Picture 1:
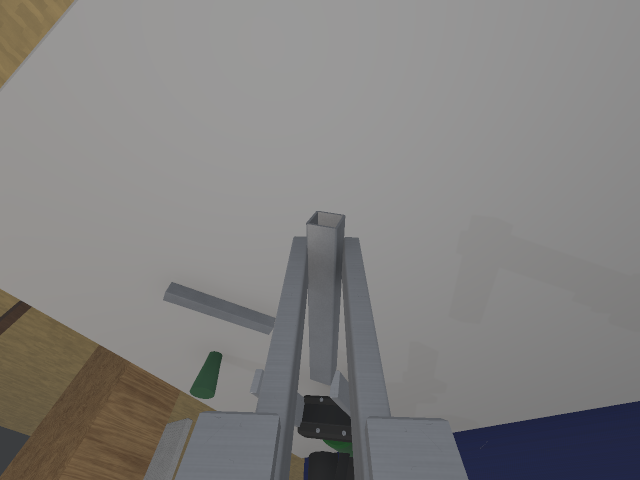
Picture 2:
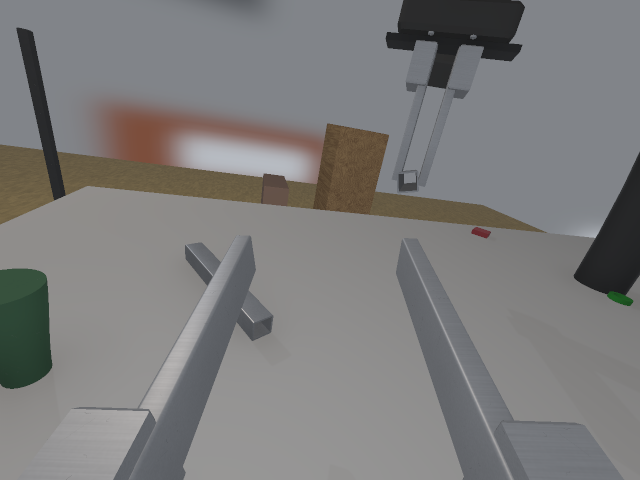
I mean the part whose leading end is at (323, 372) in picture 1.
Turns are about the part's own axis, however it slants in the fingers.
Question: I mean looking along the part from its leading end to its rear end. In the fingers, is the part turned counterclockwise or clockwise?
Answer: counterclockwise
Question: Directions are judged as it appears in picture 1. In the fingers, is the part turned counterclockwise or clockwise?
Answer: clockwise
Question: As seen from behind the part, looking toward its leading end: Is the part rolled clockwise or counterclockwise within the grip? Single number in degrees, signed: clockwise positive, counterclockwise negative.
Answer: 18
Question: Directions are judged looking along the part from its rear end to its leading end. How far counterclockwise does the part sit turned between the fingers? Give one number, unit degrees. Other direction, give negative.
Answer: -18
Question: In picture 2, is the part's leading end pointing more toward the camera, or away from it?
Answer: toward
